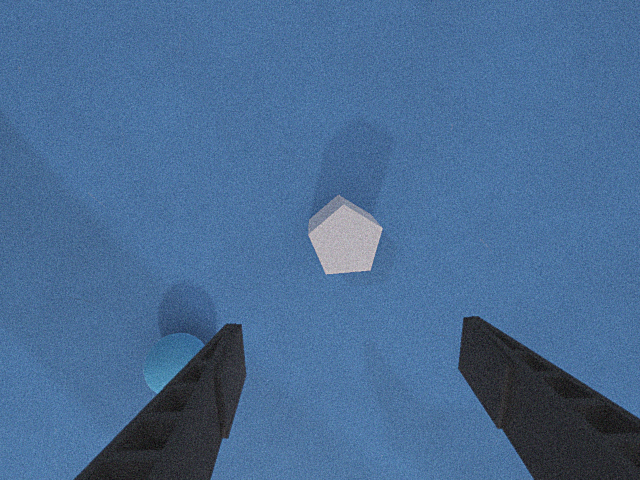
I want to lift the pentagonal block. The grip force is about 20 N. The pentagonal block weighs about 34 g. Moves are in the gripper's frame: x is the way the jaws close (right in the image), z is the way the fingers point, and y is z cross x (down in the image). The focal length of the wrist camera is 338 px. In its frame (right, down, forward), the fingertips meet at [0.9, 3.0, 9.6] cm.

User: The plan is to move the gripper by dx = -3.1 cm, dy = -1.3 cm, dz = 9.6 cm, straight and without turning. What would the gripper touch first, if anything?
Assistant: The pentagonal block

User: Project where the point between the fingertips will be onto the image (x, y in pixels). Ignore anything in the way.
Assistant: [275, 227]

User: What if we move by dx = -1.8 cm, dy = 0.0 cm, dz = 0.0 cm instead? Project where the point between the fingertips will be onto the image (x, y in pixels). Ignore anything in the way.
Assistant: [288, 348]

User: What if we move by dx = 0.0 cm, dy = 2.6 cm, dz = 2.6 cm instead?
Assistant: [343, 367]

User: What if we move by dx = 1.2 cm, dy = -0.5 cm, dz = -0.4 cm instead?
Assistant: [399, 336]

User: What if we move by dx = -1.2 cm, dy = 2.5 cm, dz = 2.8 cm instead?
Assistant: [312, 362]

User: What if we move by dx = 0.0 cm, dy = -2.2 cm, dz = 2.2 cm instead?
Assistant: [345, 247]

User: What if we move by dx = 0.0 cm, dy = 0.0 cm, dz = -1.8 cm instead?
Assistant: [361, 391]

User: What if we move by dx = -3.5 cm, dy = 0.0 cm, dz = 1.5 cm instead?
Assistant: [240, 324]
